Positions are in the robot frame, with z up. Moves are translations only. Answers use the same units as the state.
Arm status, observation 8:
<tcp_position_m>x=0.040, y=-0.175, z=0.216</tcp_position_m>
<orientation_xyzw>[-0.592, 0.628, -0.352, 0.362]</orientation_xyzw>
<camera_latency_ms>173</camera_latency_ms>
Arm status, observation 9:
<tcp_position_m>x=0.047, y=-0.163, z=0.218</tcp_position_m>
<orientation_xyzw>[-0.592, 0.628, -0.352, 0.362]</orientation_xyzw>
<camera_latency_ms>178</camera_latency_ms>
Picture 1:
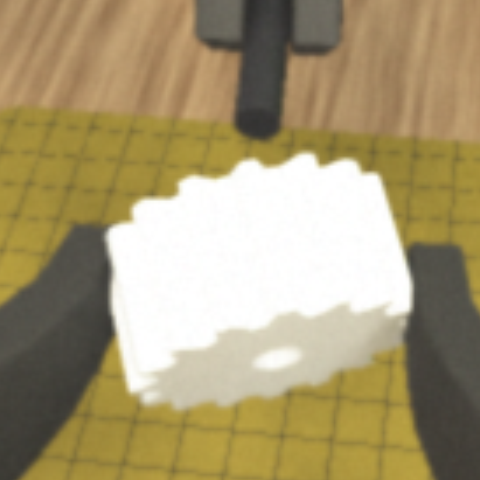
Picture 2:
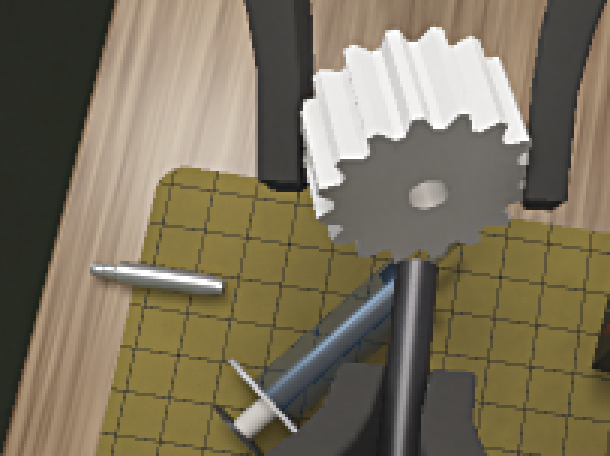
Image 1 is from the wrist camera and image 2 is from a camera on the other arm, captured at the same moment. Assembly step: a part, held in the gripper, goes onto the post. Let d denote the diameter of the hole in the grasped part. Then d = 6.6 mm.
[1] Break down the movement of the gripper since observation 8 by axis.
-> x=0.007, y=0.012, z=0.002
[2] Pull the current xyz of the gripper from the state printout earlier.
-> x=0.047, y=-0.163, z=0.218
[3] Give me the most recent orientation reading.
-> [-0.592, 0.628, -0.352, 0.362]
